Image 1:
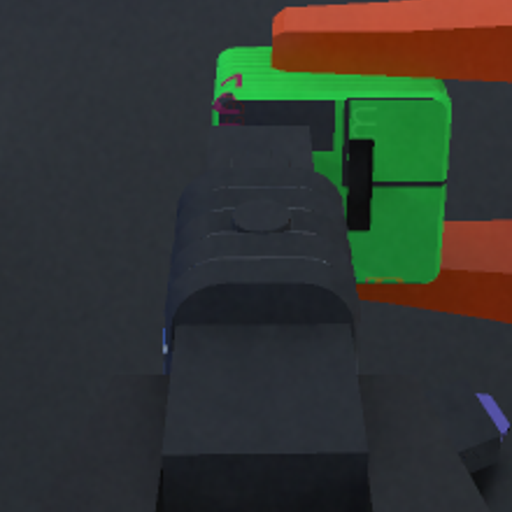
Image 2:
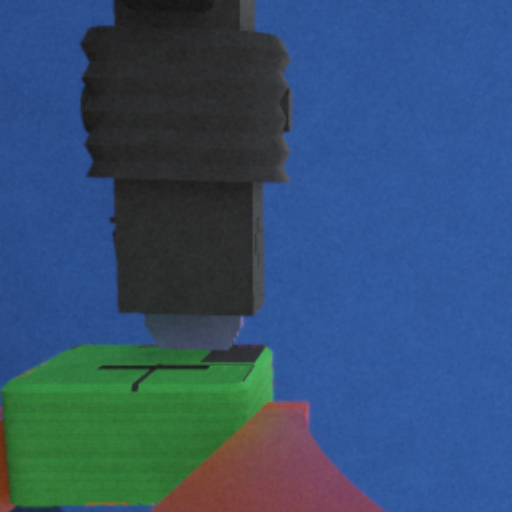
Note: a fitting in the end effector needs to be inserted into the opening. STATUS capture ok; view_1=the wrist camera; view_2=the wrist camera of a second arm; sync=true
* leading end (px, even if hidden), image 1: [259, 168]
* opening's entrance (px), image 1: [359, 185]
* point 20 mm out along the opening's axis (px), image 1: [374, 271]
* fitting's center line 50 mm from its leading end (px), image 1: [263, 429]
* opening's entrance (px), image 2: [154, 367]
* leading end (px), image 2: [195, 348]
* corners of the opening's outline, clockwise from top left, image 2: [95, 369], [102, 365], [211, 365], [206, 369]
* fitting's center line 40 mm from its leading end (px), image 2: [189, 76]
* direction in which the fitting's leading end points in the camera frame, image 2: [-0.03, 0.98, 0.22]
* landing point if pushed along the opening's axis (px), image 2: [195, 350]
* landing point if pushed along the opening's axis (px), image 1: [259, 167]
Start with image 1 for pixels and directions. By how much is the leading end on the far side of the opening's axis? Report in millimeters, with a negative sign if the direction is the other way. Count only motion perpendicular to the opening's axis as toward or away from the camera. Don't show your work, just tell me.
-4.2
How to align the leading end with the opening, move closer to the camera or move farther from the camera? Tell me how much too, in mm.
farther, 4.2 mm
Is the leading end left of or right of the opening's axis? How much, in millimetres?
left, 13.9 mm
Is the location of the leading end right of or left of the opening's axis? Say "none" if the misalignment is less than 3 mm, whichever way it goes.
left
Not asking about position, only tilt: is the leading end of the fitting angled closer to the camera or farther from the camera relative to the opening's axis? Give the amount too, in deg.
farther, 1 deg
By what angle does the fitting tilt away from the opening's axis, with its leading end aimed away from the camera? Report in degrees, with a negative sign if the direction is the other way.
1
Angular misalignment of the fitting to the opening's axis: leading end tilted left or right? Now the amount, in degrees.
left, 1 deg
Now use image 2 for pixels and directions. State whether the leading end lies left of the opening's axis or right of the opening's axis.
right
